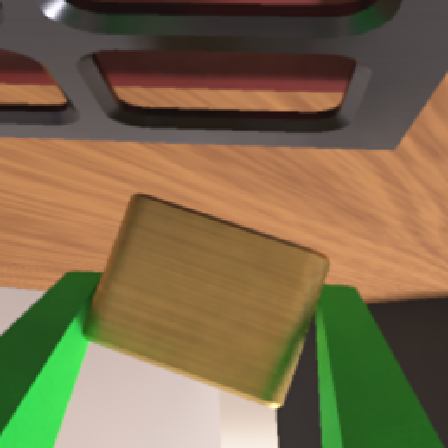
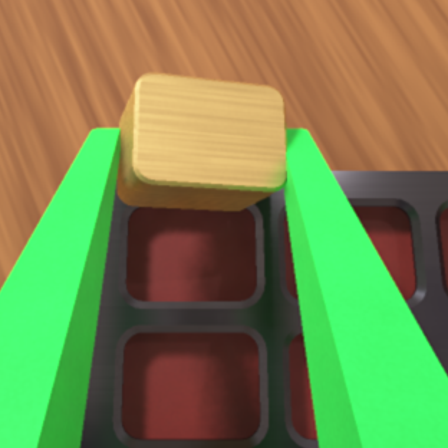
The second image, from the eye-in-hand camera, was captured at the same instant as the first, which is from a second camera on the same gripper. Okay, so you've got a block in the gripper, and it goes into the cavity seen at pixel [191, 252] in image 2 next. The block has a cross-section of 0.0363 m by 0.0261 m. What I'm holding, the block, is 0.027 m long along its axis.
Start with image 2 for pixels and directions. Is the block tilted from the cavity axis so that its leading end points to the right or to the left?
Left
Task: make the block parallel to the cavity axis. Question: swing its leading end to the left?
No
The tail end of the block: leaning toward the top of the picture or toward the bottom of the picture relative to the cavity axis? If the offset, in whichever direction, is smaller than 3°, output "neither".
neither
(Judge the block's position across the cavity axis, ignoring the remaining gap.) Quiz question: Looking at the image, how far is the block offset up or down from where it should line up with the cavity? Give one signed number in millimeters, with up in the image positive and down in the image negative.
+22 mm
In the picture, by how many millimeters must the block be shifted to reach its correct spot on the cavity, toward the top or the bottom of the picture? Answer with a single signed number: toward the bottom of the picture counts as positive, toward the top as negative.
+22 mm
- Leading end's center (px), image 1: (232, 233)
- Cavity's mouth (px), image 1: (223, 97)
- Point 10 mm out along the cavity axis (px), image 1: (219, 159)
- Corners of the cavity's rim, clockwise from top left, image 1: (82, 55), (361, 61), (336, 130), (121, 123)
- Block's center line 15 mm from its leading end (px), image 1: (205, 310)
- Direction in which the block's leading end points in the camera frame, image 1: [0.33, -0.94, 0.07]
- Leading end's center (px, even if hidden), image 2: (184, 161)
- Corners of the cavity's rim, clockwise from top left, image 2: (127, 204), (255, 204), (258, 301), (124, 301)
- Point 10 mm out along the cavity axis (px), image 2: (191, 248)
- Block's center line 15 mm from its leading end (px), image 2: (200, 145)
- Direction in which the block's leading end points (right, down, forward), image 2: [-0.27, 0.27, 0.92]
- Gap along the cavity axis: 17 mm
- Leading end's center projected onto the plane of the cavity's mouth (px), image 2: (186, 176)
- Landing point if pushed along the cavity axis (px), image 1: (237, 143)
